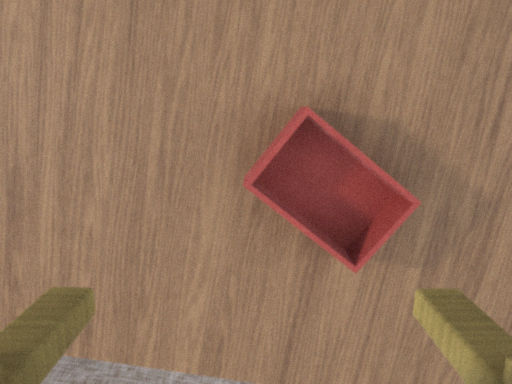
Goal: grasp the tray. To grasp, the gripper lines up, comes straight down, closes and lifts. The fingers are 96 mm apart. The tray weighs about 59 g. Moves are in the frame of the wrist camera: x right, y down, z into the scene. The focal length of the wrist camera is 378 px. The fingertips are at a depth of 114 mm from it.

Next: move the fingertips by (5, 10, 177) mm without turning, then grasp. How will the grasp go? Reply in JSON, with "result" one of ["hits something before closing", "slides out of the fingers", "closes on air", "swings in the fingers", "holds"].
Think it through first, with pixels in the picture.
Open fingertips: (199, 248) and (323, 248)
Their height above the table: 21 mm
Way in: a finger hits the tray at (340, 262).
Answer: {"result": "hits something before closing"}

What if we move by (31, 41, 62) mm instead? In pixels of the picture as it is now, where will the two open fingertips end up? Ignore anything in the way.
(219, 351) and (425, 352)

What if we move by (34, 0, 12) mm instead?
(213, 290) and (501, 291)
